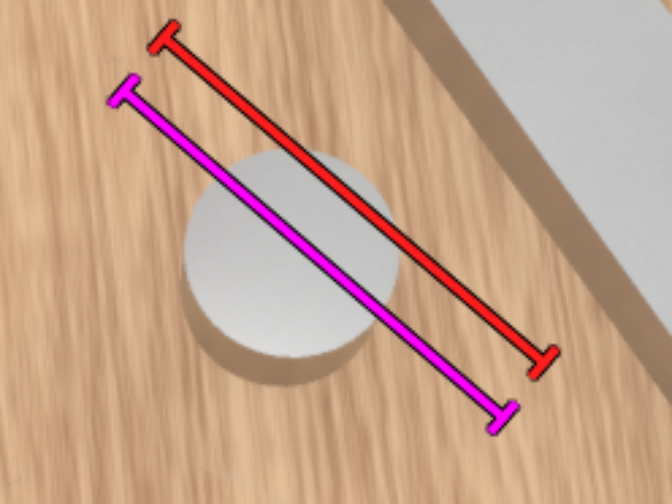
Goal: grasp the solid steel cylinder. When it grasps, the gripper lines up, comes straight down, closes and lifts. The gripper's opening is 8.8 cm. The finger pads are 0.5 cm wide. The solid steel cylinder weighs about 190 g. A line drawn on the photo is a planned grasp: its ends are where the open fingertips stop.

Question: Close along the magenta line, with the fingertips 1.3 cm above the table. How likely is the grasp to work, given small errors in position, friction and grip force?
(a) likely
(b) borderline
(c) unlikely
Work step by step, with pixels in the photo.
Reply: Open fingertips: (123, 90) and (503, 417)
Way in: clear.
The fingers overlap it by 1.1 cm from their tips.
Width at the pads: 3.5 cm
Once gripped, the pads press on it head-on.
Weight: about 190 g
Center of mass: (286, 270), 0.5 cm horizontally from the middle of where it's gripped
The pads can hold that.
Answer: a
